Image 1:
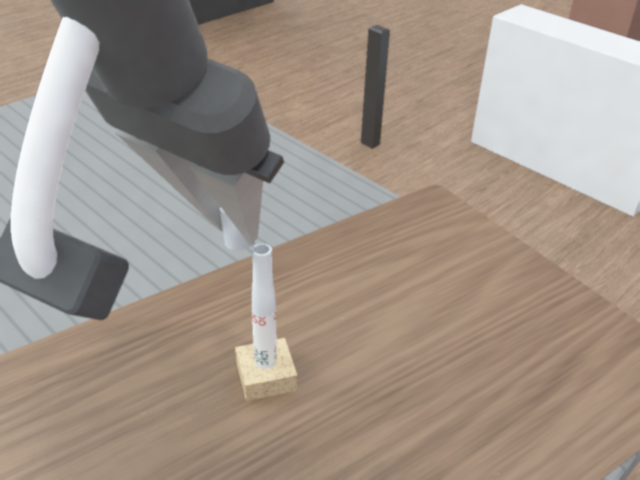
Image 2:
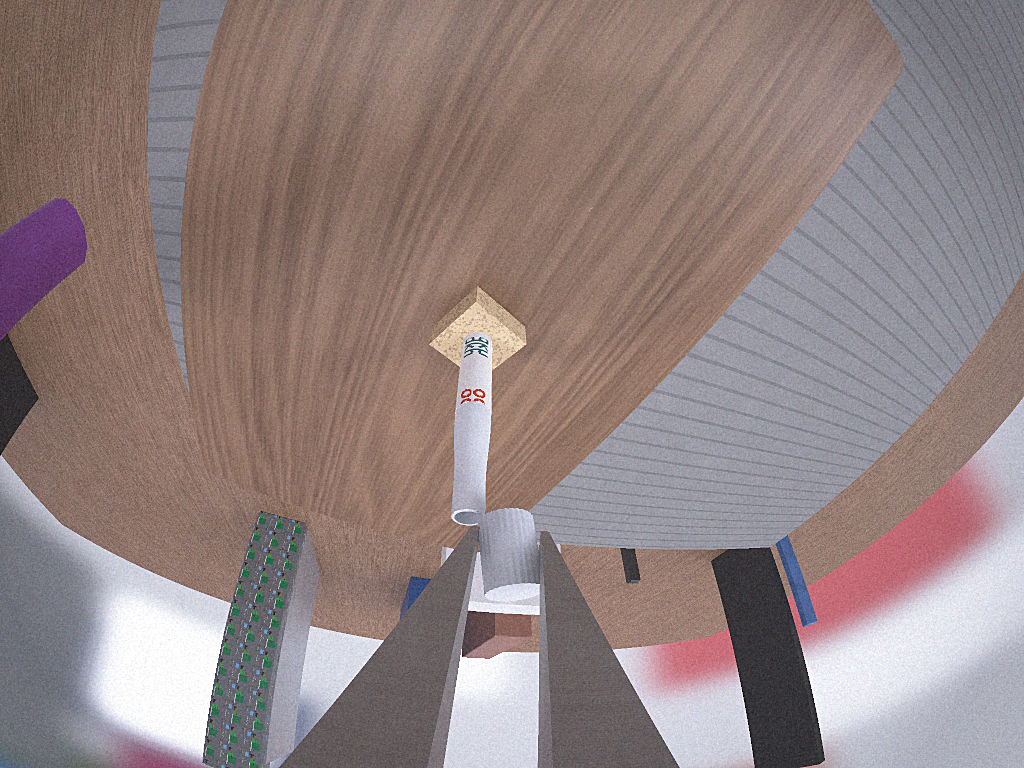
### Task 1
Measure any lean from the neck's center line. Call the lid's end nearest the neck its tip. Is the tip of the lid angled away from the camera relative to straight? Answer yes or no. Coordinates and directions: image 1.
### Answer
no

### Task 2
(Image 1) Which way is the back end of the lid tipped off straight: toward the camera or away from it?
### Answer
The back end is tipped away from the camera.

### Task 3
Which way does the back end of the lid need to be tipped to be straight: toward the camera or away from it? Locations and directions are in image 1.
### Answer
The back end needs to be tipped toward the camera.

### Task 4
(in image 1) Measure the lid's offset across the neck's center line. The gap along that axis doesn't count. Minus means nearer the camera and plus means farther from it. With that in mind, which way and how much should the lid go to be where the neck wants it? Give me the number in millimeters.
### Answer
-4 mm

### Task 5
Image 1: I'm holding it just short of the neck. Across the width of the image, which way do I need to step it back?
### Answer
To the right.

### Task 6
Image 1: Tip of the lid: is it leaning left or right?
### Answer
Right.
